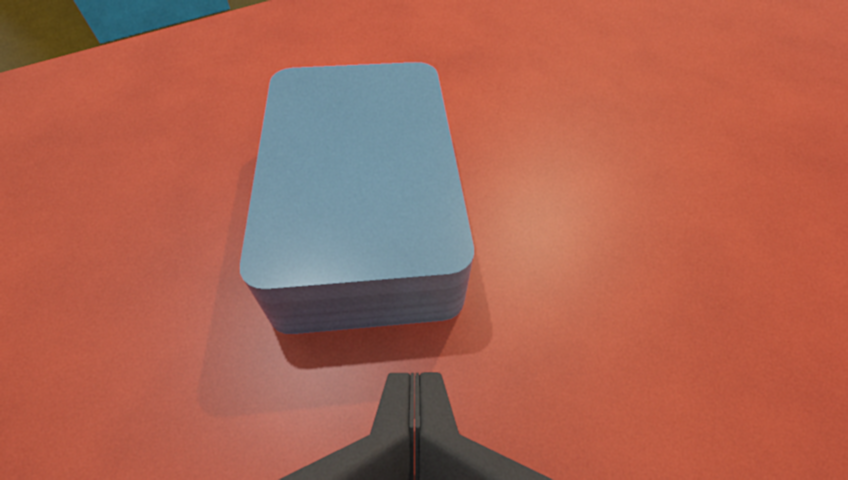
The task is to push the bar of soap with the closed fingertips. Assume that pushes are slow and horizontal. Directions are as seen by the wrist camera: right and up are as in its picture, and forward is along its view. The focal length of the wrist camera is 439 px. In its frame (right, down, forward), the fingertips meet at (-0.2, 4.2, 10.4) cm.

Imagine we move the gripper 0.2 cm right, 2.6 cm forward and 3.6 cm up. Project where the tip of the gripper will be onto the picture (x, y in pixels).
(422, 260)

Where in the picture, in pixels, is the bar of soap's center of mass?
(361, 182)

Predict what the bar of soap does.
It slides, and turns counterclockwise by about 10° (seen from above).
